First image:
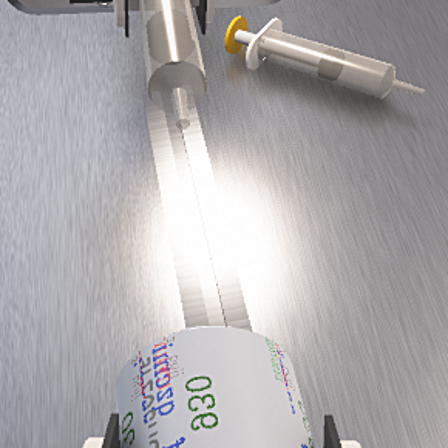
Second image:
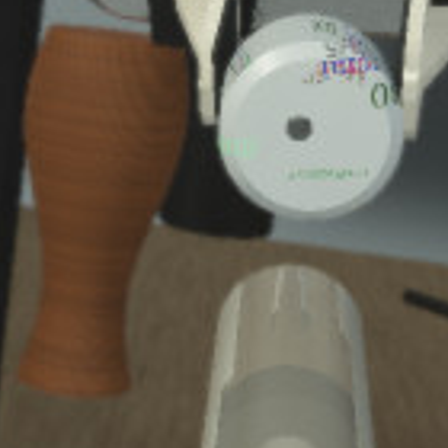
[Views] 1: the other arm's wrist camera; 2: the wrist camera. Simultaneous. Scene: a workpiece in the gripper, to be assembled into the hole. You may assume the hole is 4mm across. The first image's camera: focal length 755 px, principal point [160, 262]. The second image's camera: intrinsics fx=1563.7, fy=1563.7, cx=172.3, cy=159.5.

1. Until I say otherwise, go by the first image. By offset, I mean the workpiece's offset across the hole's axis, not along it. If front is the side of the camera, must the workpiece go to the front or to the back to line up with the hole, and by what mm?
To the back, 0.9 mm.
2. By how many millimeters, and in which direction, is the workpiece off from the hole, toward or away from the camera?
0.9 mm toward the camera
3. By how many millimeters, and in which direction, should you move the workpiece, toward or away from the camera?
0.9 mm away from the camera
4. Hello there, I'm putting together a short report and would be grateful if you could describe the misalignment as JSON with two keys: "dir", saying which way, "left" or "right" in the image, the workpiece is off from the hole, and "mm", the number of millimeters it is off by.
{"dir": "right", "mm": 2.6}
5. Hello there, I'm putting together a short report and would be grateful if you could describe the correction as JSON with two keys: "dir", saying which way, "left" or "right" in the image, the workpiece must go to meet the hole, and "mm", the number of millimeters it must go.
{"dir": "left", "mm": 2.6}
